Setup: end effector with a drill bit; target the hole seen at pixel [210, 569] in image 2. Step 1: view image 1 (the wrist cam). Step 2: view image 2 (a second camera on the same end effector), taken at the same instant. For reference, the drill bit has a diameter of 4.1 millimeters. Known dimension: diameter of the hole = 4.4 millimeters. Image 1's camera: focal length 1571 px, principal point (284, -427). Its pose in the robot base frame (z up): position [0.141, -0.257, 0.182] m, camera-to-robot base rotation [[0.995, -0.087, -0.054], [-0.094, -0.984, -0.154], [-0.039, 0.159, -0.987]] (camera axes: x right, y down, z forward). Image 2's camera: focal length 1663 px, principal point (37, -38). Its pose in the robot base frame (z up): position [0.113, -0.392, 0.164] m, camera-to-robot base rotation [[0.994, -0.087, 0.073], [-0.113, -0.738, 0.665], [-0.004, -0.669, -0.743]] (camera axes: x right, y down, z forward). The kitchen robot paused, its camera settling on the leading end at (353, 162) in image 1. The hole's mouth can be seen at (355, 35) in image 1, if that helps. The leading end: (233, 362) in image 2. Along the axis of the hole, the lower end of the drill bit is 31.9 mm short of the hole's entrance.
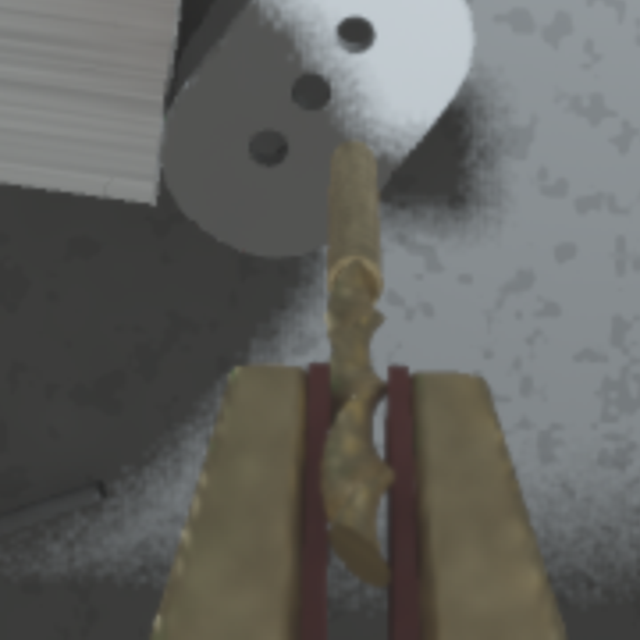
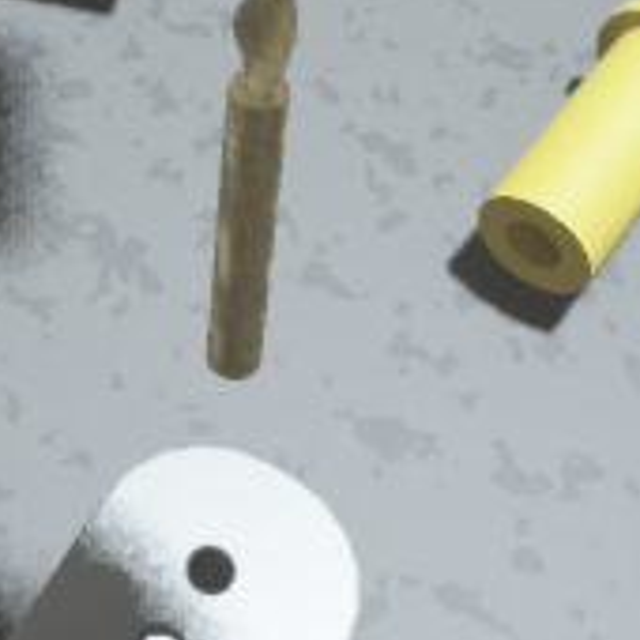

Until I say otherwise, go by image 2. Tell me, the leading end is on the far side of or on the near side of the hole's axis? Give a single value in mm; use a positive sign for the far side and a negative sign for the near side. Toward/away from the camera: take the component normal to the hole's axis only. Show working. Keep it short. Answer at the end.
Image 2: leading end at (233, 362), hole at (210, 569)
Image 1: leading end at (353, 162), hole at (355, 35)
Let g be the gap along the axis, d the offset away from image 2's camera, and s the offset to the right in image 2
s ≈ -1.1 mm
In image 2 it looks 14.9 mm out along the axis: 0.38 g + 0.92 d + 0.01 s = 14.9
In image 1 it looks 11.0 mm out along the axis: 0.43 g - 0.87 d + 0.24 s = 11.0
Solving: g = 32.1 mm, d = 2.9 mm
Answer: 2.9

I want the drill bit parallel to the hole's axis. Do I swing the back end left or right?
right

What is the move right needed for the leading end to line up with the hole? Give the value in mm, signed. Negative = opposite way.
1.1

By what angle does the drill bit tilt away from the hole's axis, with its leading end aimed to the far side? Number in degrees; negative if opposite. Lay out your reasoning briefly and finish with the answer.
If it were straight, the drill bit would be seen about 29° from end-on
It's seen about 41° from end-on
Its back end leans 41 - 29 = 12° to the far side, so its leading end points to the near side
Answer: -12
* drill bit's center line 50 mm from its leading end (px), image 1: (357, 442)
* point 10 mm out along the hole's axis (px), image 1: (355, 78)
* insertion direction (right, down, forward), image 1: [0.04, -0.16, 0.99]
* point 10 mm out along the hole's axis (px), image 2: (219, 522)
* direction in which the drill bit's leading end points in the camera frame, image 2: [0.01, 0.81, 0.59]
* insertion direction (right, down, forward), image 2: [0.00, 0.67, 0.74]
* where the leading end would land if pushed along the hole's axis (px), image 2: (203, 536)
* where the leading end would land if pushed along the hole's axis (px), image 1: (352, 9)
